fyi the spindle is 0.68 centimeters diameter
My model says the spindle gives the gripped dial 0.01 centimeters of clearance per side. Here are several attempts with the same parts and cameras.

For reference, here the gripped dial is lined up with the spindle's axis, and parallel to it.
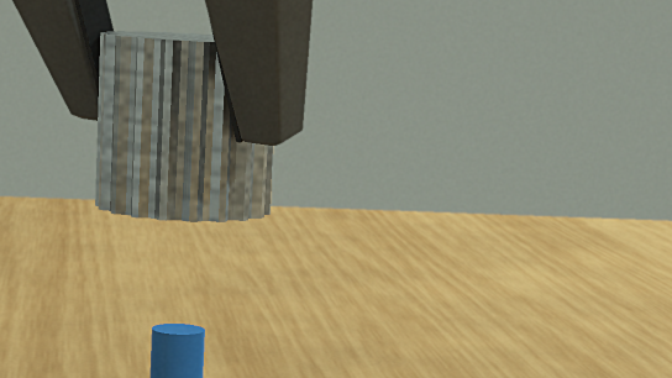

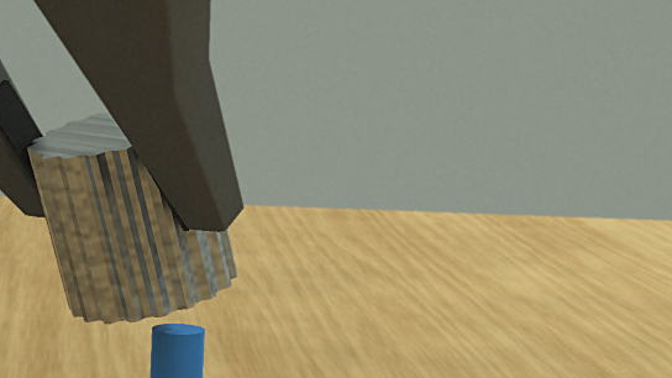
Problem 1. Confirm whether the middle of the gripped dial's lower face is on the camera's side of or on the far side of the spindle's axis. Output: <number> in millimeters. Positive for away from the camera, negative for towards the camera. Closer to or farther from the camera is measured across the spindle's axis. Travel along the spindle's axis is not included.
1.5

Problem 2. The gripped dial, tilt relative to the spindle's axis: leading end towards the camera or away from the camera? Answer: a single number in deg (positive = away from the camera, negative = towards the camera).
9

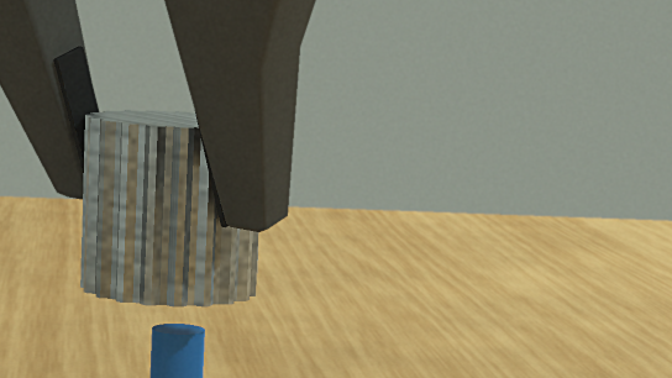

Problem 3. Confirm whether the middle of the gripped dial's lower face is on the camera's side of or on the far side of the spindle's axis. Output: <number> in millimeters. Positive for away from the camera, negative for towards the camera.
-2.6

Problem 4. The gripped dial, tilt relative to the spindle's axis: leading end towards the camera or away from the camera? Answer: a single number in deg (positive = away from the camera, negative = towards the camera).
0

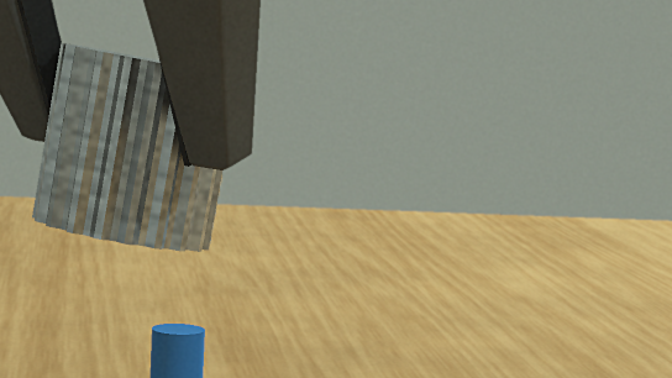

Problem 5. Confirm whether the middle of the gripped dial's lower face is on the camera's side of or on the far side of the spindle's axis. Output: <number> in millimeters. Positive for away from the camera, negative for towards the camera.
-5.2

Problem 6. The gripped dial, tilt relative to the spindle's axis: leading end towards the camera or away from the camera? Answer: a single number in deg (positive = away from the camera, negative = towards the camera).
-3

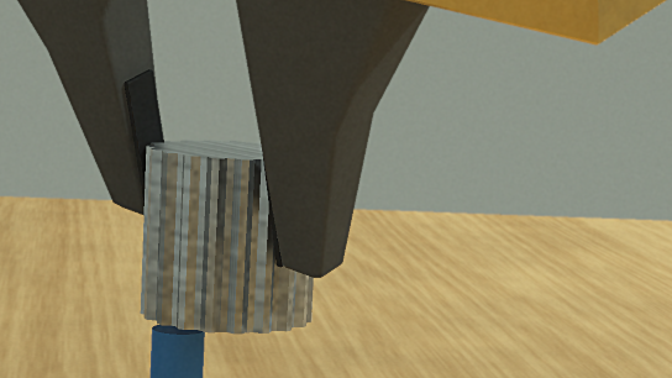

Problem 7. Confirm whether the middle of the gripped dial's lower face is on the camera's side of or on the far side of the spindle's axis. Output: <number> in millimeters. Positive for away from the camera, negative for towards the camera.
1.7

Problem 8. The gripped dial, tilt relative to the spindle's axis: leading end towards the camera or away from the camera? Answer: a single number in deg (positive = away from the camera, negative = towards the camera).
0
